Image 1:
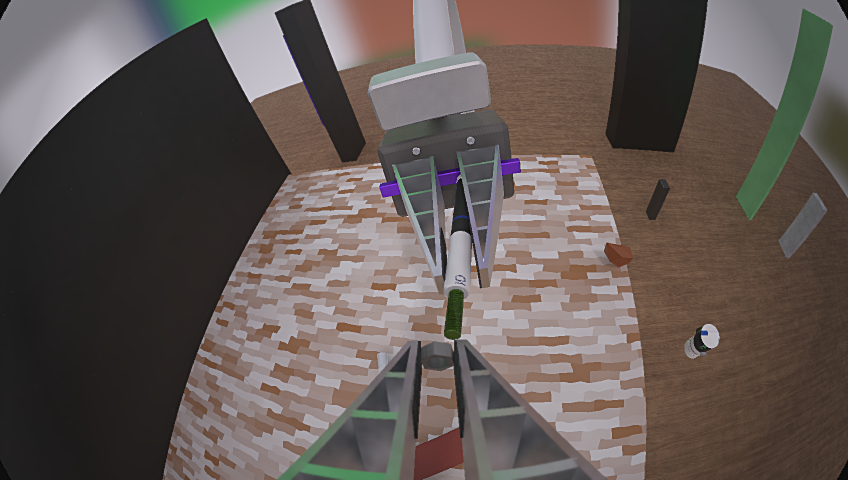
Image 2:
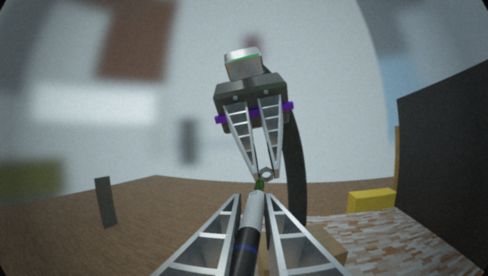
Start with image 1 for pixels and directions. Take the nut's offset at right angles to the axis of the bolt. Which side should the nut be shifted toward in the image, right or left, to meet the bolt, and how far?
Right, 4 mm

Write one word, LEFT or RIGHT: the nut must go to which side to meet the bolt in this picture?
RIGHT

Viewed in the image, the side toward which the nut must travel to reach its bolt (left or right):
Right

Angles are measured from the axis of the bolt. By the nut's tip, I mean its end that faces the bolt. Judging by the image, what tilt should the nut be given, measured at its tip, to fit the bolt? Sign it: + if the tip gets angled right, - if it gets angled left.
8°
